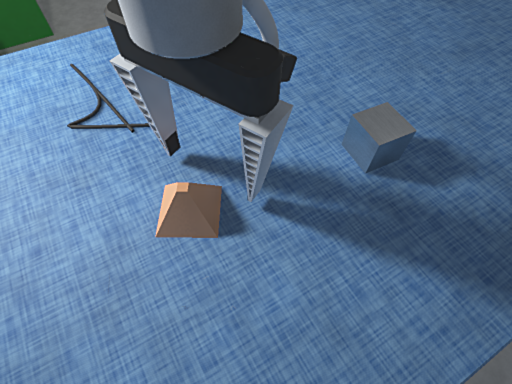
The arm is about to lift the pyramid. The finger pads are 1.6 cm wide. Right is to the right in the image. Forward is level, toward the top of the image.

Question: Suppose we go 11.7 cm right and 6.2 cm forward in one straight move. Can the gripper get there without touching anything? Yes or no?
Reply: No
